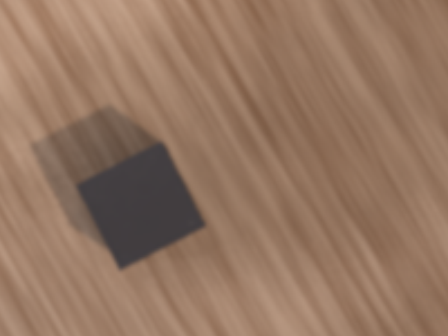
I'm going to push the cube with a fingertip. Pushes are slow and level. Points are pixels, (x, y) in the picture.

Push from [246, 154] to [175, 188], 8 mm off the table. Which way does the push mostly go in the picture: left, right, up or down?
left

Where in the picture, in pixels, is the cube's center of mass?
[143, 204]

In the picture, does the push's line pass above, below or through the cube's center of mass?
Through it

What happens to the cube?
It slides along with almost no turn.
